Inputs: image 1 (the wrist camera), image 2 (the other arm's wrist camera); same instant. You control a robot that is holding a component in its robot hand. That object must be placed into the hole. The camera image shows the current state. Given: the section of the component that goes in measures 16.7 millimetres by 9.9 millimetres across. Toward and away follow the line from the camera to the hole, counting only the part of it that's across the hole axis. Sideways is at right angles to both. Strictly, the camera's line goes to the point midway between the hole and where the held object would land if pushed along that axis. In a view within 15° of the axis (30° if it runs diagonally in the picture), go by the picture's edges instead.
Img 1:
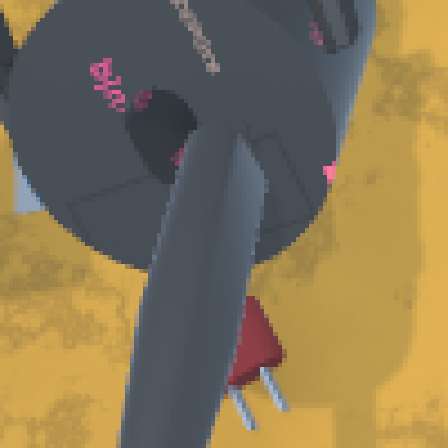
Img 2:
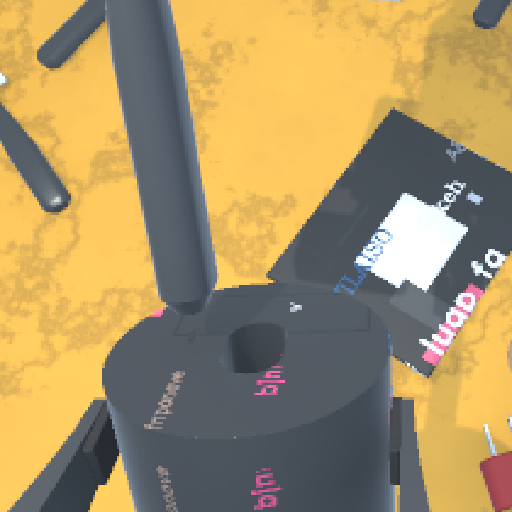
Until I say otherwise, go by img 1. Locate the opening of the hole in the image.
x=168, y=139
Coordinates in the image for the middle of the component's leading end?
x=229, y=154
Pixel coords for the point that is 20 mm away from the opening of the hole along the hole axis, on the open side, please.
x=139, y=191
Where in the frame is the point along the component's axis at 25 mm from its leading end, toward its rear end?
x=209, y=237
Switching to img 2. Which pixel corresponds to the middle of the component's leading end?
x=193, y=305
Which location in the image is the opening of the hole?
x=254, y=346
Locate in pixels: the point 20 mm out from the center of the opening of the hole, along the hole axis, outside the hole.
x=243, y=259
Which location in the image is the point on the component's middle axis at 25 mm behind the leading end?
x=171, y=184
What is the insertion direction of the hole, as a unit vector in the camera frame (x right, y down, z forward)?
[0.01, 0.88, 0.47]
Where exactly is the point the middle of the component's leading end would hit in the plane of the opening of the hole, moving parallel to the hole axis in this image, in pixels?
x=199, y=340
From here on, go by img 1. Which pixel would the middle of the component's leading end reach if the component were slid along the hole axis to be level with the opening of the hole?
x=238, y=133
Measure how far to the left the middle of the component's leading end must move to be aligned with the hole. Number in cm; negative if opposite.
1.01
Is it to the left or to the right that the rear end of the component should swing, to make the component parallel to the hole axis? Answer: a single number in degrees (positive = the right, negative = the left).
-6
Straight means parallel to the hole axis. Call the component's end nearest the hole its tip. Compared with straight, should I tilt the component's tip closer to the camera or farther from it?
Farther from the camera.
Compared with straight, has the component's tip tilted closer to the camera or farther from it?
Closer to the camera.
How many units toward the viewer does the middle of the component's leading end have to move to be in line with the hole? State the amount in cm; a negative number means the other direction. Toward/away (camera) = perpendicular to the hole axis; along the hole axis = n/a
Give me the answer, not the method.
-0.73
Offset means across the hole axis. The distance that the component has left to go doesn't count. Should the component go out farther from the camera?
Yes
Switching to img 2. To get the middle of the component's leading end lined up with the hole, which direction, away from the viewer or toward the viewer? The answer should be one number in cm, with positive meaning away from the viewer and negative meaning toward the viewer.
-0.62
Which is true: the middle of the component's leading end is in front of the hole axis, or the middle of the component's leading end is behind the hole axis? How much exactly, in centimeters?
0.62 cm behind
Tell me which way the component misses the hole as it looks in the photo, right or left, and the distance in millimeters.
Left, 10.8 millimeters
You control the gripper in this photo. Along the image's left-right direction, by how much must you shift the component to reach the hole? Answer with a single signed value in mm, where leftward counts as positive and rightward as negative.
-10.8 mm
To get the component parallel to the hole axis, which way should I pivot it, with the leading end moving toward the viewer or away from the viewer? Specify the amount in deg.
6° away
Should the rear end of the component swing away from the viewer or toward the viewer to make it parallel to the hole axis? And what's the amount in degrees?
6° toward
